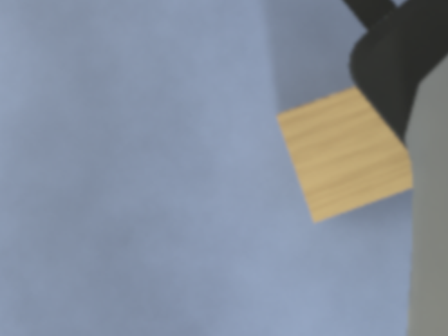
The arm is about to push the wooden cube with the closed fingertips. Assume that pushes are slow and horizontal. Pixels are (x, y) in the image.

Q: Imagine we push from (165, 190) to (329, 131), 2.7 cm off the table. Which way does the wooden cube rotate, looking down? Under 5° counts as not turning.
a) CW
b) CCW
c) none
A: a
